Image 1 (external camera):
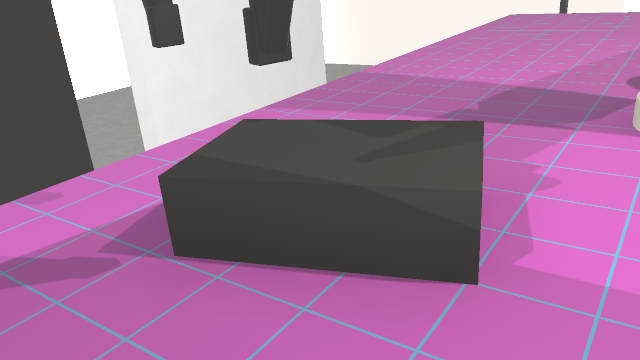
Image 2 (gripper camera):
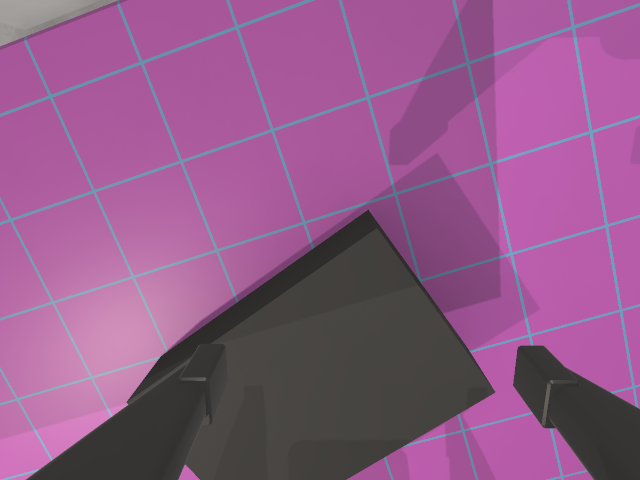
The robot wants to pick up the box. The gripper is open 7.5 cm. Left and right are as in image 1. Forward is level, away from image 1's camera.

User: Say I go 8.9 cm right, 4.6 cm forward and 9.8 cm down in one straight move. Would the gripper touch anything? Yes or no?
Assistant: Yes
